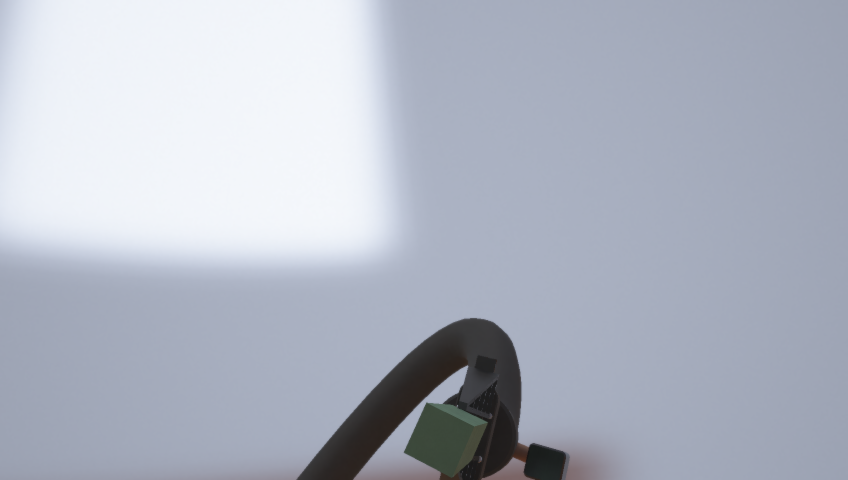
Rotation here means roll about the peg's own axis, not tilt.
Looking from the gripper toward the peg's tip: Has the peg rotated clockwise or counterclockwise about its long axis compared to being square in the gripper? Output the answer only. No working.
Counterclockwise
